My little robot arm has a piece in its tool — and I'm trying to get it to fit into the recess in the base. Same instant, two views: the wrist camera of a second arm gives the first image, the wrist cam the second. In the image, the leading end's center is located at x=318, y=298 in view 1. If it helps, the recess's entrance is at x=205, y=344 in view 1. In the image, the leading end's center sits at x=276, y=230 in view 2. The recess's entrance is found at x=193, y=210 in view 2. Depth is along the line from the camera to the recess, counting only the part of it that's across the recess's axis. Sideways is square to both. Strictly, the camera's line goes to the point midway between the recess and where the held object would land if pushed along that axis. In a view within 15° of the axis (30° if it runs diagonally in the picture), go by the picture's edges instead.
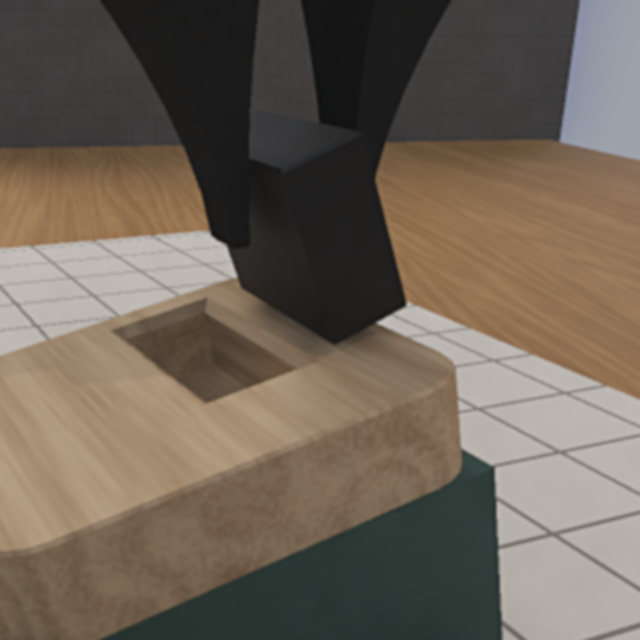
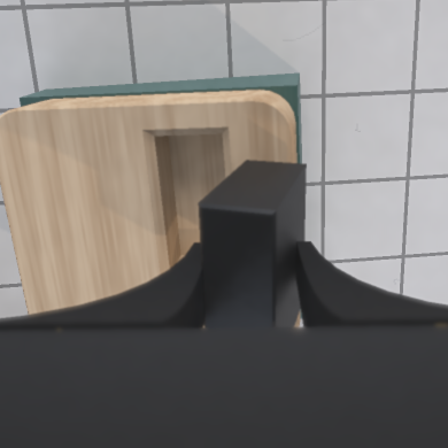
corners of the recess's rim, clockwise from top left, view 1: x=122, y=330, x=202, y=302, x=302, y=361, x=208, y=396
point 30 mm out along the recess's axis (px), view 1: x=172, y=172
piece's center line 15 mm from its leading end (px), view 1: x=294, y=220
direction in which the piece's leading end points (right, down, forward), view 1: [0.33, 0.81, 0.49]
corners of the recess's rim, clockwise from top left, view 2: x=151, y=137, x=220, y=135, x=231, y=278, x=168, y=278
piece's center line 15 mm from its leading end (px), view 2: x=259, y=259
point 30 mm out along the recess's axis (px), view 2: x=155, y=269
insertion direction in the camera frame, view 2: [0.11, -0.28, 0.95]
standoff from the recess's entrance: 2.9 mm
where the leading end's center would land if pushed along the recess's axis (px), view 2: x=277, y=225
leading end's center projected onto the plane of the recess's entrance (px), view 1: x=320, y=314
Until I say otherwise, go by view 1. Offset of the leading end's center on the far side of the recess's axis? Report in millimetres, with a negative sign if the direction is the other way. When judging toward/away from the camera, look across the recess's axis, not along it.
5.0
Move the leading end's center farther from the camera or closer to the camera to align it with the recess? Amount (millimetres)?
5.0 mm closer
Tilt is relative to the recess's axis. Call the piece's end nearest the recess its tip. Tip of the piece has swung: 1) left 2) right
2
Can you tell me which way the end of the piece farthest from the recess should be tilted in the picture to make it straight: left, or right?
Right
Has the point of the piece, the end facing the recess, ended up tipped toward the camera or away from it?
Away from it
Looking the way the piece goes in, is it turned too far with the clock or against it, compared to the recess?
With it
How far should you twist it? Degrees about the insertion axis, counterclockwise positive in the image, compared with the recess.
+3
